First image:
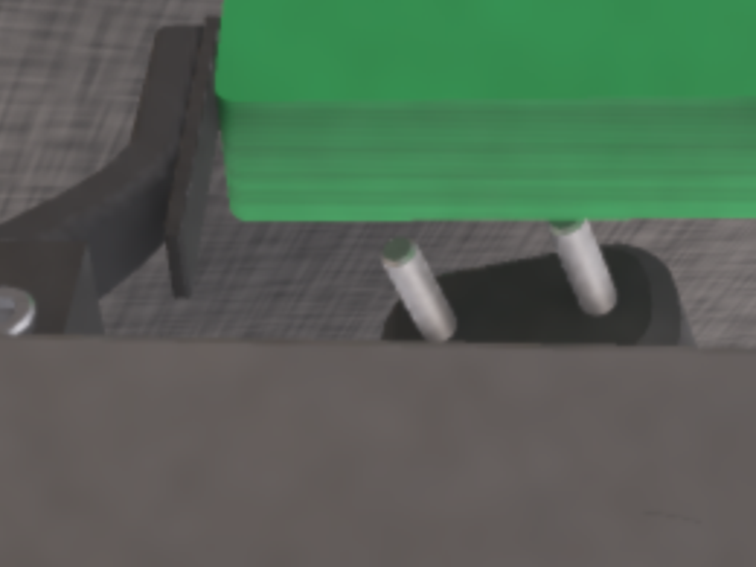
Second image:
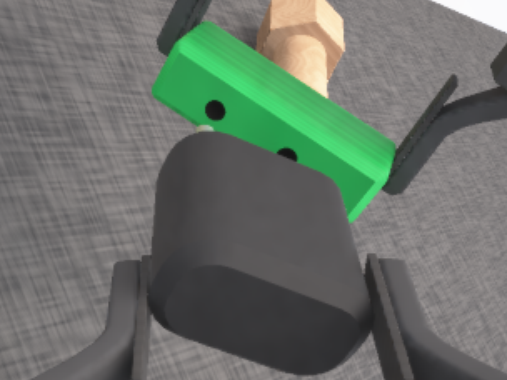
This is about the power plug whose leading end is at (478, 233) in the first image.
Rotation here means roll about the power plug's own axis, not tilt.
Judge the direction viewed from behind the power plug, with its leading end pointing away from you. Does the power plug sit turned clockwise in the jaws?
yes

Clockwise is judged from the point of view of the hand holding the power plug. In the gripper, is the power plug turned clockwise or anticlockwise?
clockwise
